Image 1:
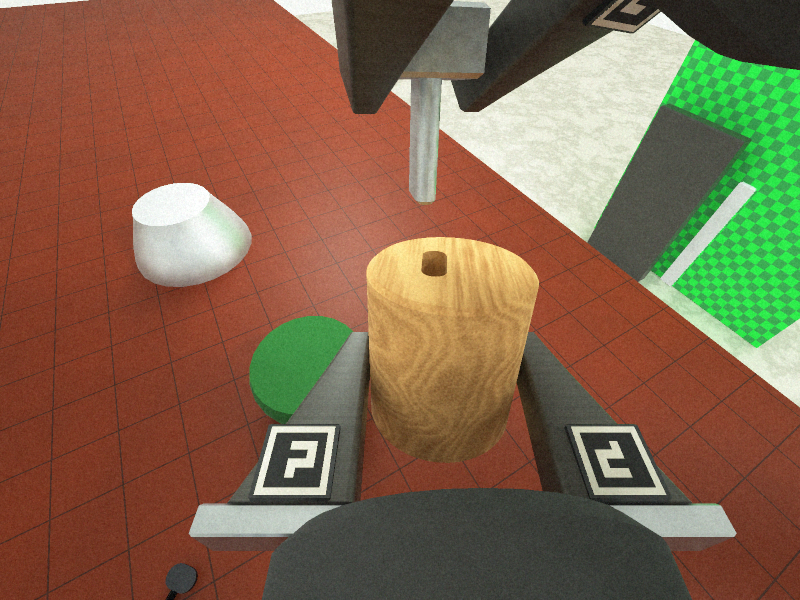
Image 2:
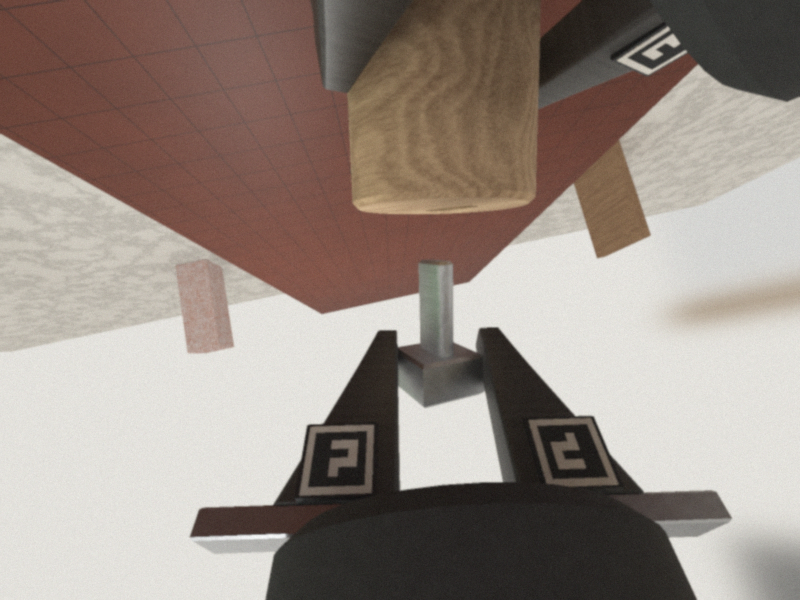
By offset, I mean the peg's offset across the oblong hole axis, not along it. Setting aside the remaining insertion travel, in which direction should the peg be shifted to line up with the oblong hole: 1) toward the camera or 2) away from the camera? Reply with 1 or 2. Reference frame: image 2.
1
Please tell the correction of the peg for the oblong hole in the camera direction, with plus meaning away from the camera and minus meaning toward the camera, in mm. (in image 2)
-11 mm
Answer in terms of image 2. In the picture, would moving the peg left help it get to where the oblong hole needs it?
No
